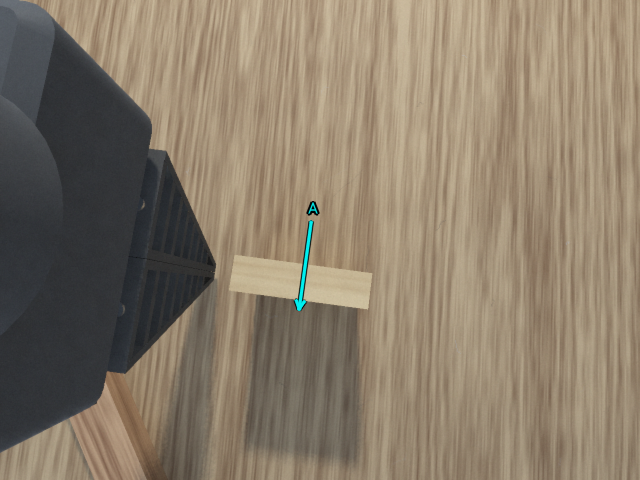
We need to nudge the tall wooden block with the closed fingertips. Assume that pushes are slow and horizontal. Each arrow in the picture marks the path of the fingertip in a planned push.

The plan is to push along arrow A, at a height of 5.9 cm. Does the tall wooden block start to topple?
Yes.
